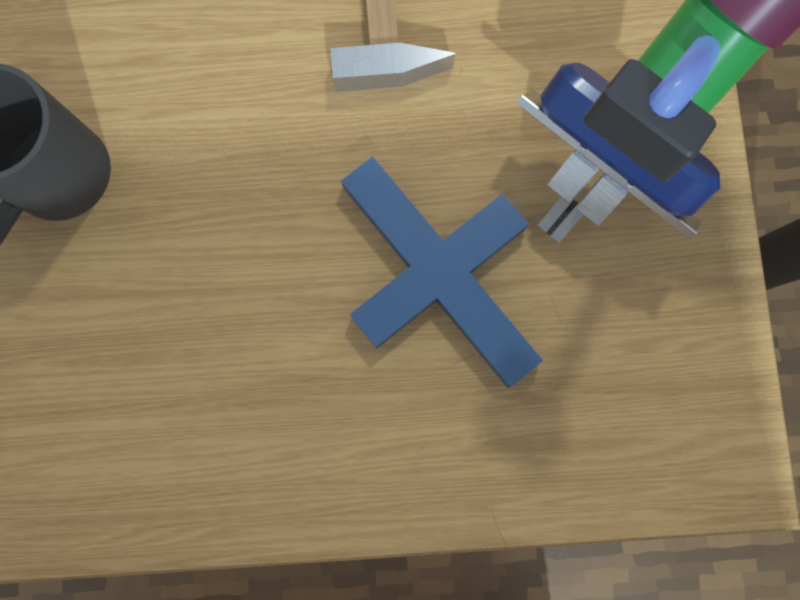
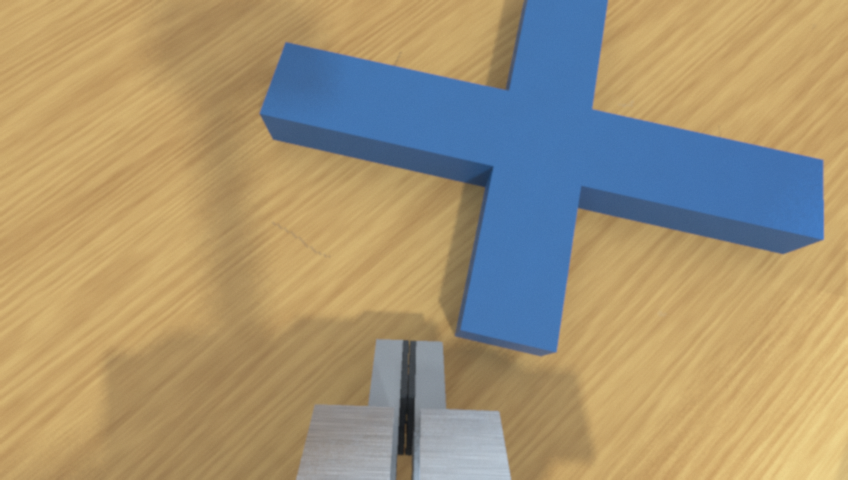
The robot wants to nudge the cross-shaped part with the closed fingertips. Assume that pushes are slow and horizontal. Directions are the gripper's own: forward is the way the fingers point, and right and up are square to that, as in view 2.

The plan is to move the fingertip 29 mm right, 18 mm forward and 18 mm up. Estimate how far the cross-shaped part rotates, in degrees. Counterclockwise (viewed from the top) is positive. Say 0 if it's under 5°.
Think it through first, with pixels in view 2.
The push goes from [408, 368] to [510, 284].
In view 2, it goes mostly right.
The center of mass is at [537, 149].
The push's line passes below the center of mass.
Pushing right, below the center of mass, turns it counterclockwise.
Answer: 15

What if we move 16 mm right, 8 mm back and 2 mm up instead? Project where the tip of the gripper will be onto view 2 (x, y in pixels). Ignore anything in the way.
[468, 386]
